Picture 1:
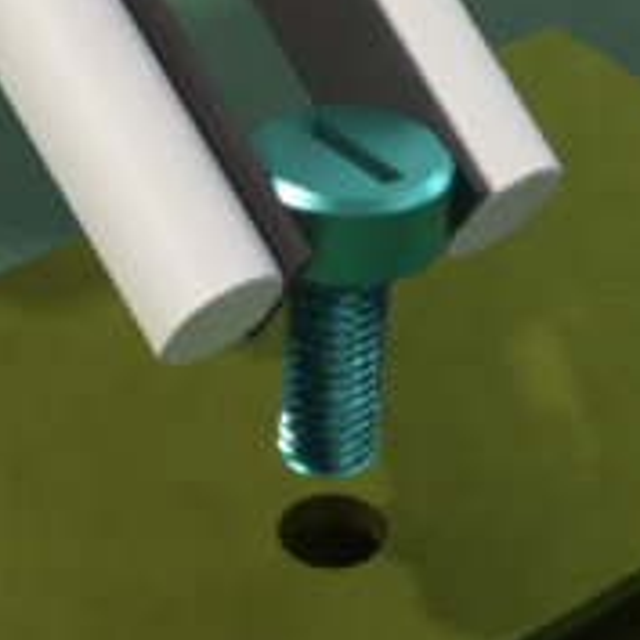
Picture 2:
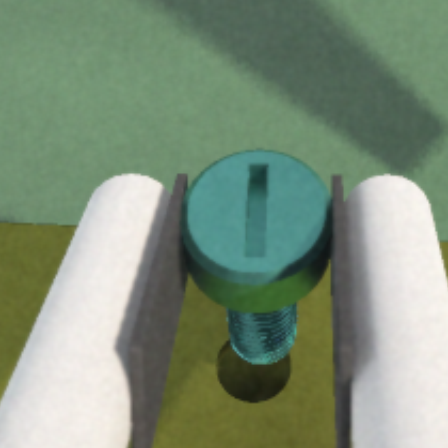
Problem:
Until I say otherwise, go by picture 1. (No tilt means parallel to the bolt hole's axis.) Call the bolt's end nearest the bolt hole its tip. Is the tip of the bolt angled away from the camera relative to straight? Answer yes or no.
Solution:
no

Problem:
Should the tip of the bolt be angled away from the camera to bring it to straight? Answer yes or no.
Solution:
yes

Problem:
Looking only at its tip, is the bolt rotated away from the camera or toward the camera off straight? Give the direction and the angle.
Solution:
Toward the camera, 5°

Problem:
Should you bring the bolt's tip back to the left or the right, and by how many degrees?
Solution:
The right, 2°

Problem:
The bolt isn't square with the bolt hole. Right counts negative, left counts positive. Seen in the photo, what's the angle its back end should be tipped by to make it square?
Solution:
2°

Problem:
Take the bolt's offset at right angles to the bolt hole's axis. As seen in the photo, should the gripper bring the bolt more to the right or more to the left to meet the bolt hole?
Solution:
It should bring it more to the right.

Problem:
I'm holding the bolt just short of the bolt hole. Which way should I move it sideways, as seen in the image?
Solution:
Right.
